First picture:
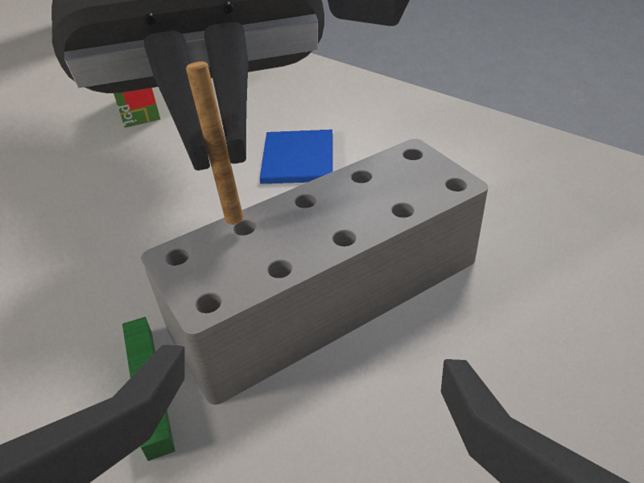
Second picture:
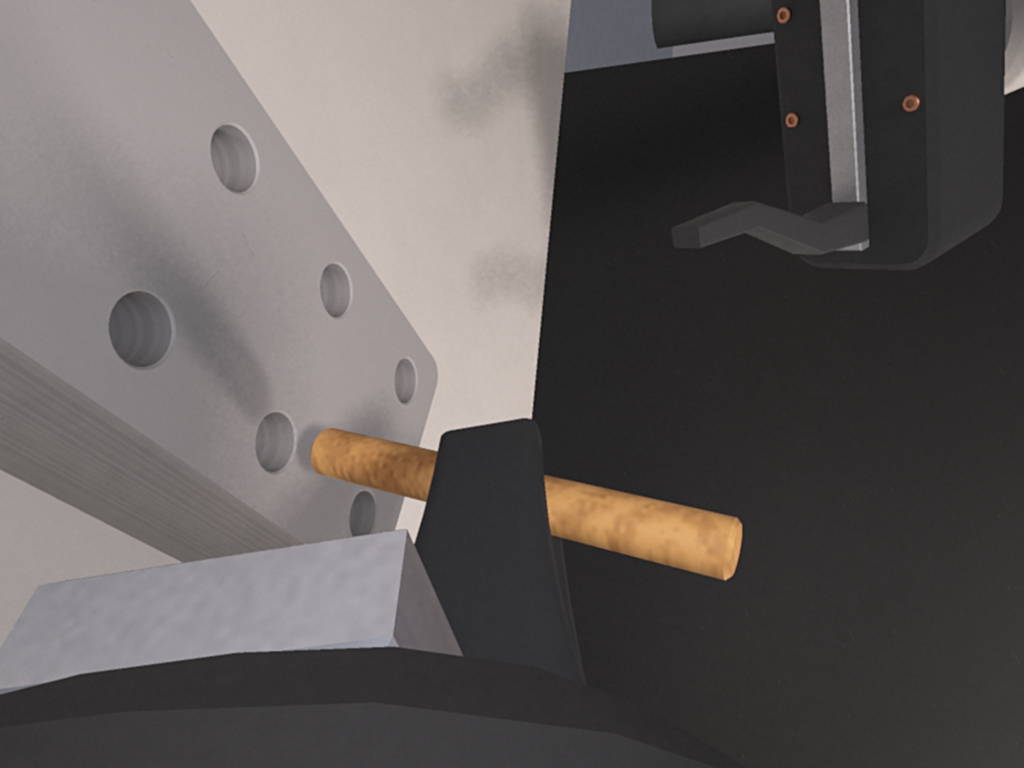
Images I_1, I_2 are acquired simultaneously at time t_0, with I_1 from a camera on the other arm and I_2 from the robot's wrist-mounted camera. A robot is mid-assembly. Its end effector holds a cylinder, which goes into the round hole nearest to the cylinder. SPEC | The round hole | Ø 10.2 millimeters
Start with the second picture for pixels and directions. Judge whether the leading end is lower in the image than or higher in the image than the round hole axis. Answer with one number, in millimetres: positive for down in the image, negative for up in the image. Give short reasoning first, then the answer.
Leading end at (324, 450), round hole at (277, 441)
Gap along the axis ≈ 6.8 mm
Pushed straight in, it lands at (291, 448)
Its miss has a component of 6.3 px down in the image
Scale that way ≈ 5.8 px/mm
Offset = 6.3 / 5.8 = 1.1 mm
Answer: 1.1

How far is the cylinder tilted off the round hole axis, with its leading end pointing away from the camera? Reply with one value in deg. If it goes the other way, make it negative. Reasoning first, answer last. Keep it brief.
If it were straight, the cylinder would be seen about 55° from end-on
It's seen about 51° from end-on
Its back end leans 55 - 51 = 4° closer to the camera, so its leading end points farther from the camera
Answer: 4

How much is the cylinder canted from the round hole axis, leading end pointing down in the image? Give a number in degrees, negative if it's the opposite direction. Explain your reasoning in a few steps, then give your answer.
Leading end at (324, 450)
50 mm back along its center line: (595, 515)
If it were straight, that would be at (609, 465)
The difference has a component of 49.7 px down in the image
At about 6.94 px/mm, that's 49.7 / 6.94 = 7.2 mm
Its back end leans asin(7.2 / 50) = 8° that way, so its leading end points up in the image
Answer: -8

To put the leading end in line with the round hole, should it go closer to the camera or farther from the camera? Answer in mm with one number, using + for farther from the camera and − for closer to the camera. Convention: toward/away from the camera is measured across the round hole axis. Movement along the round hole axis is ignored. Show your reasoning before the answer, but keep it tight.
The second picture: leading end at (324, 450), round hole at (277, 441)
The first picture: leading end at (234, 220), round hole at (244, 227)
Let g be the gap along the axis, d the offset away from the second picture's camera, and s the offset downward in the second picture
s ≈ 1.1 mm
In the second picture it looks 7.9 mm out along the axis: 0.79 g + 0.62 d = 7.9
In the first picture it looks 3.9 mm out along the axis: 0.77 g - 0.46 d + 0.45 s = 3.9
Solving: g = 6.8 mm, d = 4.0 mm
Answer: -4.0
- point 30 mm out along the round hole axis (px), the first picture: (234, 173)
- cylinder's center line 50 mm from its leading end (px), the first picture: (208, 113)
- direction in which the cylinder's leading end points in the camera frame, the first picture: [0.13, 0.83, 0.55]
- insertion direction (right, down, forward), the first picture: [0.05, 0.74, 0.67]
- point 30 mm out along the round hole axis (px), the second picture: (435, 449)
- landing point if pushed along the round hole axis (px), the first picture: (237, 231)

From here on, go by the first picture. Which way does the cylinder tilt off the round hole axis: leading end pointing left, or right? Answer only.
right

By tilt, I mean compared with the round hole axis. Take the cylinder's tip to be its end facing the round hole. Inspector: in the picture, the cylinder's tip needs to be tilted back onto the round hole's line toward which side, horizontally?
Left

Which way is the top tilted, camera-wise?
Away from the camera.

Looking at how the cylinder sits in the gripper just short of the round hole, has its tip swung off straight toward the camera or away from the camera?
Its tip has swung 9° toward the camera.
